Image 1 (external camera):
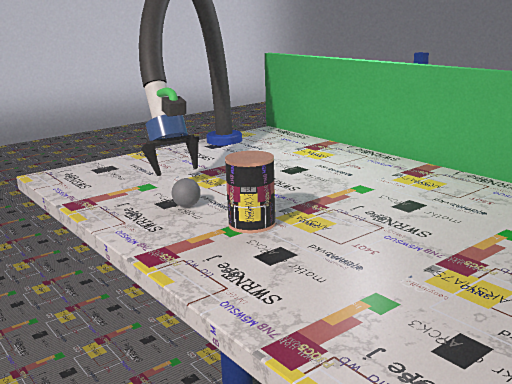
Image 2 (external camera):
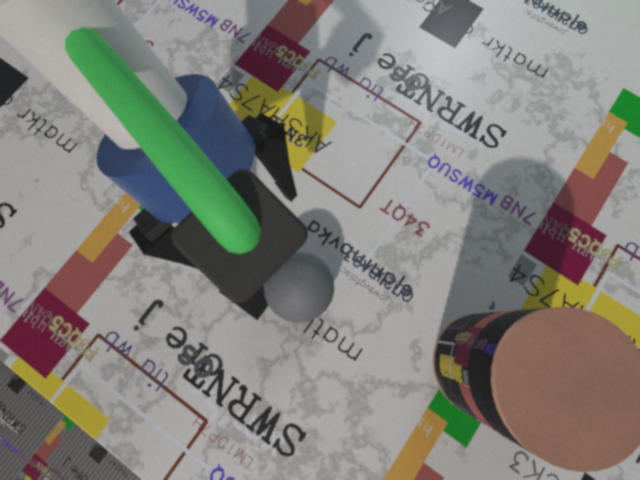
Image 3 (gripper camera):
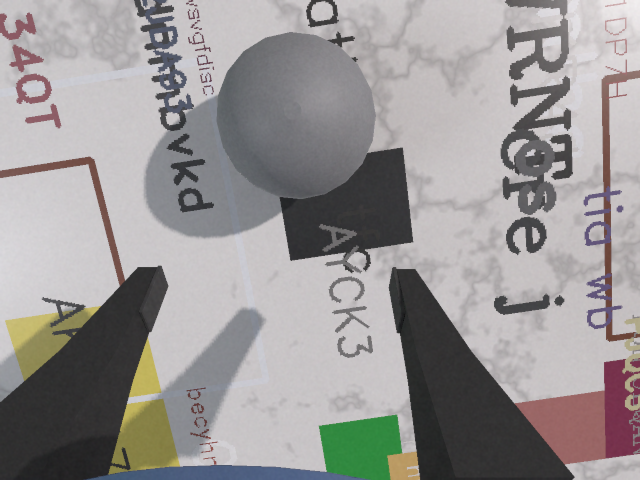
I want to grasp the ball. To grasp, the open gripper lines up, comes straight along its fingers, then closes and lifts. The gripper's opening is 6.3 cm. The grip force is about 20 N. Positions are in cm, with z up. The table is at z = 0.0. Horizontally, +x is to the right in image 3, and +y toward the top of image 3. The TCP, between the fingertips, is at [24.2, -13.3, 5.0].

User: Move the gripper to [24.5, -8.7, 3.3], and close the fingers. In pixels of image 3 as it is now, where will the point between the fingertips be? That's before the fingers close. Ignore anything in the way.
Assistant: [291, 112]

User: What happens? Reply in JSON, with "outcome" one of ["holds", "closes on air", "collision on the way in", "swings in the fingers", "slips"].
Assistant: {"outcome": "holds"}

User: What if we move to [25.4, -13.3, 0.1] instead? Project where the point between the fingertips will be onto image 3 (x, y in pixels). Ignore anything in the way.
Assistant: [321, 242]

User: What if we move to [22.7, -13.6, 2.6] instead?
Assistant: [243, 267]

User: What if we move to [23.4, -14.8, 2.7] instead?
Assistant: [262, 300]

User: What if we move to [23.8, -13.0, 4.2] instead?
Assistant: [268, 260]
